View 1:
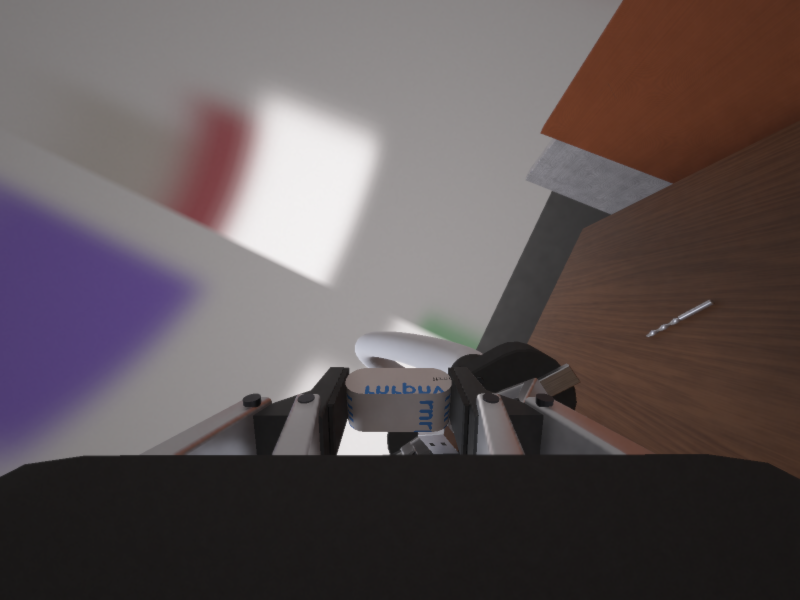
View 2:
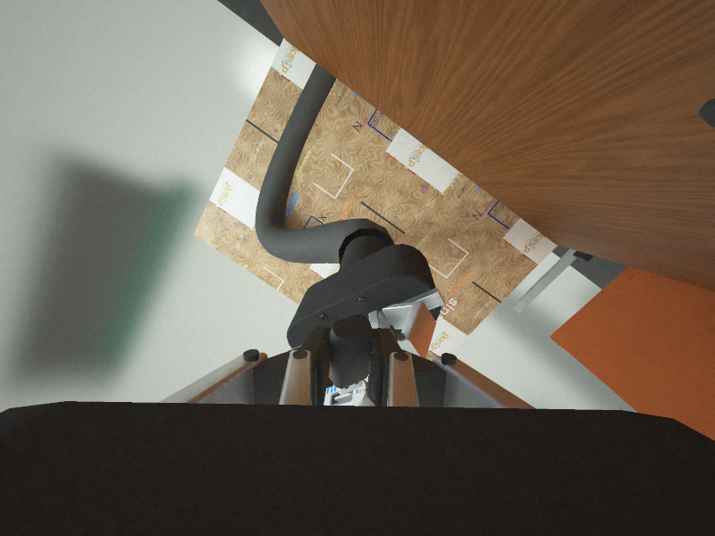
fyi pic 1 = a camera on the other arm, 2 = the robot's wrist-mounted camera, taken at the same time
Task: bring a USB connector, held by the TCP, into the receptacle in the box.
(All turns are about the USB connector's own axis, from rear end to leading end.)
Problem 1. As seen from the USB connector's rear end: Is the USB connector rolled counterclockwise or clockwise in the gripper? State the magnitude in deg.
25° counterclockwise
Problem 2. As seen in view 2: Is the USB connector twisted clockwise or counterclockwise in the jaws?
Counterclockwise
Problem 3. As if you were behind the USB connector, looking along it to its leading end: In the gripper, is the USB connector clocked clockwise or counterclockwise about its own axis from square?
Counterclockwise
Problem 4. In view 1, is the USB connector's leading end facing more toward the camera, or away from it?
Toward
